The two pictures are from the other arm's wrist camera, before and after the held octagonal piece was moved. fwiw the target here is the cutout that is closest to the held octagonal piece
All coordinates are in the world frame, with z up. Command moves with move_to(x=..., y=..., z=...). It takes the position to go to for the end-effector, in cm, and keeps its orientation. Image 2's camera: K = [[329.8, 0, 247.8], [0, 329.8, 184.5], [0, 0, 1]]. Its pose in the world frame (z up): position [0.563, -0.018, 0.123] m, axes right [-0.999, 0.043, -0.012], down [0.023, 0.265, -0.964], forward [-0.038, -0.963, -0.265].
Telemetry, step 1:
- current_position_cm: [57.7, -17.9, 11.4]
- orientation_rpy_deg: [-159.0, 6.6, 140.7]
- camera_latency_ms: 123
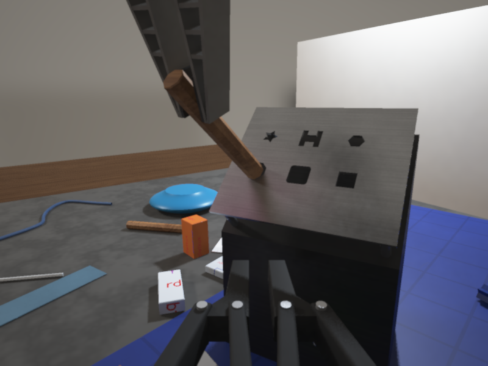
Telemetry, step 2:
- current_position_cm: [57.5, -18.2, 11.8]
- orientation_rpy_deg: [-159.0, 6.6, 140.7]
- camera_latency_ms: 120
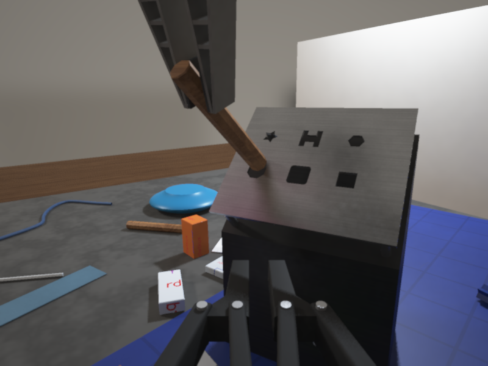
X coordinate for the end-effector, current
57.5 cm
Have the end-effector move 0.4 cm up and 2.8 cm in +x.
move_to(x=60.3, y=-18.2, z=12.2)
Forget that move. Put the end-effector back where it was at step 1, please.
move_to(x=57.7, y=-17.9, z=11.4)
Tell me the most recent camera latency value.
120 ms
